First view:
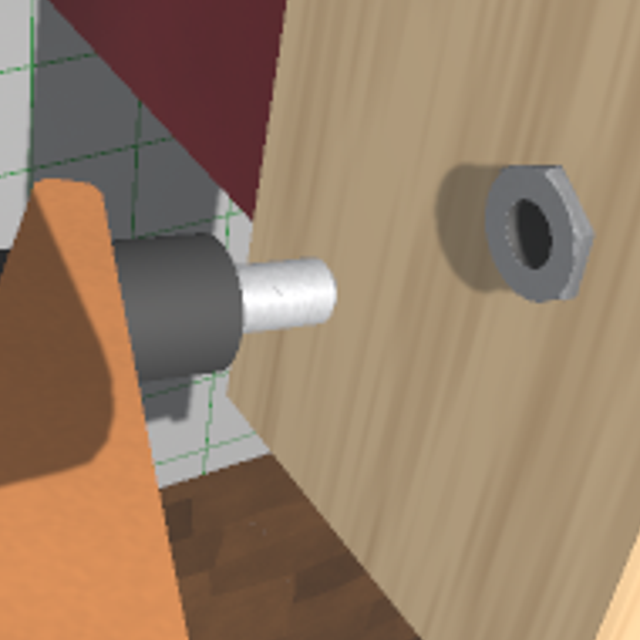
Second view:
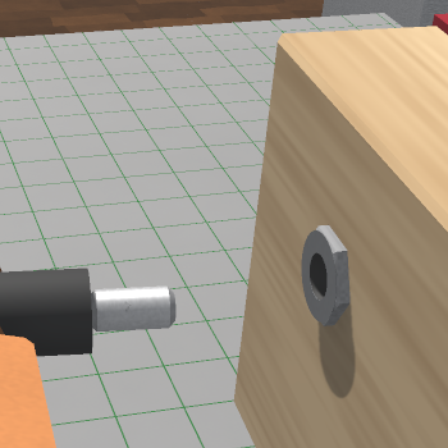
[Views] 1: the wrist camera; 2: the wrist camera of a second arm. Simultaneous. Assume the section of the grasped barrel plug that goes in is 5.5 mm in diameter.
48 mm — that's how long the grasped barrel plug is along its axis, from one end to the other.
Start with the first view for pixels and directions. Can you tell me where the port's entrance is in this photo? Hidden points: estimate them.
(529,234)

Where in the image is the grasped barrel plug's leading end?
(324,289)

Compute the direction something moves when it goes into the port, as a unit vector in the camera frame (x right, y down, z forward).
[0.88, -0.15, 0.44]

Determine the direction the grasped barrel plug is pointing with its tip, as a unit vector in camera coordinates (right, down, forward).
[0.88, -0.03, 0.47]

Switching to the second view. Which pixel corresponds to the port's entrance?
(318,276)

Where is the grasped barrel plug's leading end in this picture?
(173,306)

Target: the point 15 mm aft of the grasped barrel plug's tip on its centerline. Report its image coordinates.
(58,312)

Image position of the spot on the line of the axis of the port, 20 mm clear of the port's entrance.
(172,288)

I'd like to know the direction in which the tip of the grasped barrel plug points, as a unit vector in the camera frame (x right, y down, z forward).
[1.00, -0.05, 0.05]

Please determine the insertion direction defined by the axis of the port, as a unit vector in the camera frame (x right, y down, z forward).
[0.98, -0.09, 0.16]

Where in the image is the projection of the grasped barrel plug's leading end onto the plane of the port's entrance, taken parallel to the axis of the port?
(321,293)

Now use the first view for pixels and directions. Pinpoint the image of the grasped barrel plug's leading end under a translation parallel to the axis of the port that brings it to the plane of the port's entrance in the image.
(513,241)

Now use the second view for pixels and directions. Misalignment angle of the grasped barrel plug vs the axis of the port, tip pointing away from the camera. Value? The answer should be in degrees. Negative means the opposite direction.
-6

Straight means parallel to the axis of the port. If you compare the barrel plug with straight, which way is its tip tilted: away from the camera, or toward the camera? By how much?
Toward the camera, 6 degrees

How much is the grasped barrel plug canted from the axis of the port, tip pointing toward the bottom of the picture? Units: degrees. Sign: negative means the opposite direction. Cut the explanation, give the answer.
2

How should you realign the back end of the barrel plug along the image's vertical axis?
Tilt it down

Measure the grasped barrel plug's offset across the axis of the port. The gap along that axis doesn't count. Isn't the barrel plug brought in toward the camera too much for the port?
Yes
